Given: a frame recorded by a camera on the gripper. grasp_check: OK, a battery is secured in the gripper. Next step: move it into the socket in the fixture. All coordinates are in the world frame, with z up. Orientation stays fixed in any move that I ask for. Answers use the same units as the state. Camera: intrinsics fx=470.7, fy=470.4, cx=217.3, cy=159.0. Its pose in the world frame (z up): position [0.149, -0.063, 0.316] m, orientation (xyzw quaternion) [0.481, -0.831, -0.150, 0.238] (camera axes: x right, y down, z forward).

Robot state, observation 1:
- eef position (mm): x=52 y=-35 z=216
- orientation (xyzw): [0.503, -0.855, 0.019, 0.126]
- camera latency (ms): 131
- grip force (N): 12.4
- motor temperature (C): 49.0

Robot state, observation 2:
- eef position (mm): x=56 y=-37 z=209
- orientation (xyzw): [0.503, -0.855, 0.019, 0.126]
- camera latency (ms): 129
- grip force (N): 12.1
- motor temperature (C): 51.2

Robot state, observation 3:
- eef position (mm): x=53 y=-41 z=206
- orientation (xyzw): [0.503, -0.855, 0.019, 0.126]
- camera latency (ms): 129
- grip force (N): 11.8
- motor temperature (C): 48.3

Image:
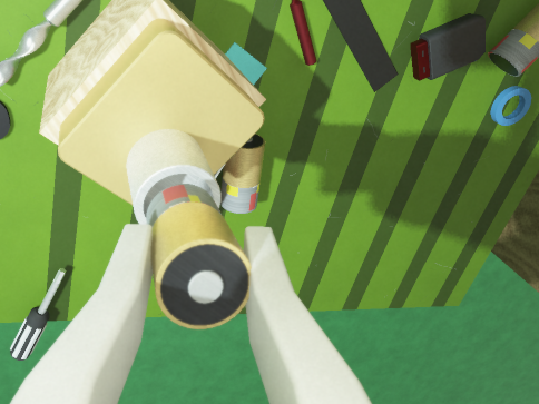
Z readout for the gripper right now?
206
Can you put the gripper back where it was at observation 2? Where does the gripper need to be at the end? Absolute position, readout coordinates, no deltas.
x=56 y=-37 z=209
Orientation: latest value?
[0.503, -0.855, 0.019, 0.126]
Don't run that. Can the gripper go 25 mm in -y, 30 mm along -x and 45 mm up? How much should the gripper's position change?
x=-30 y=-25 z=45
